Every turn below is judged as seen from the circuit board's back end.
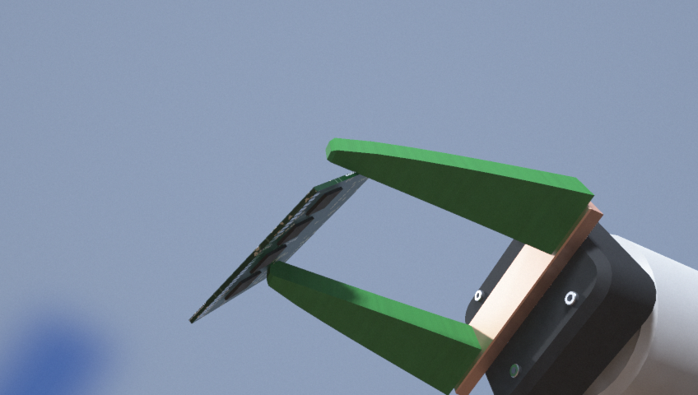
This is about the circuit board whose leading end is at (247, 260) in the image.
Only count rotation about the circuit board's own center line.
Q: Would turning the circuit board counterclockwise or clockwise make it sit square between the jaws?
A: clockwise
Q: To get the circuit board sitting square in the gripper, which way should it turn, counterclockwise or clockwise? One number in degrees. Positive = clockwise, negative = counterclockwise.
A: 15
